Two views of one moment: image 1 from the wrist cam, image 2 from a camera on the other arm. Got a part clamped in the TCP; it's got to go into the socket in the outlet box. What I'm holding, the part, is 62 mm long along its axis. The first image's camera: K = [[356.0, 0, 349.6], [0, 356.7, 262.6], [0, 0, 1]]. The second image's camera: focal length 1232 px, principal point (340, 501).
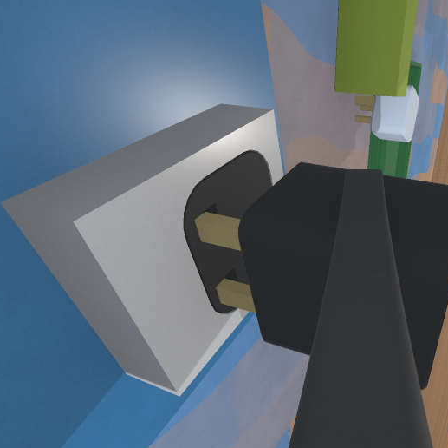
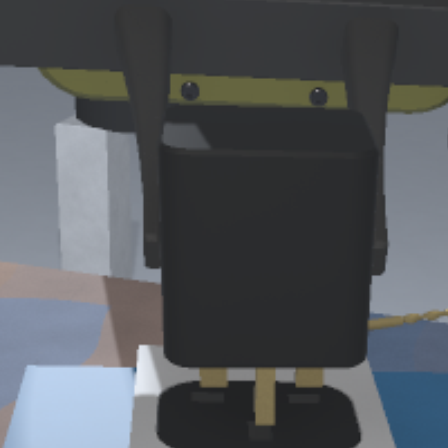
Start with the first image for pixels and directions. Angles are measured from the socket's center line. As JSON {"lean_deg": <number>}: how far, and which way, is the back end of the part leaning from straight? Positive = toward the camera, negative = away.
{"lean_deg": -2}
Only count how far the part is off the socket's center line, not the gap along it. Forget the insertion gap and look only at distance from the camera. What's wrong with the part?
Too close to the camera.
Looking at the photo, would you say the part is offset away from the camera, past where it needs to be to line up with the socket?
No
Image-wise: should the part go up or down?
Up
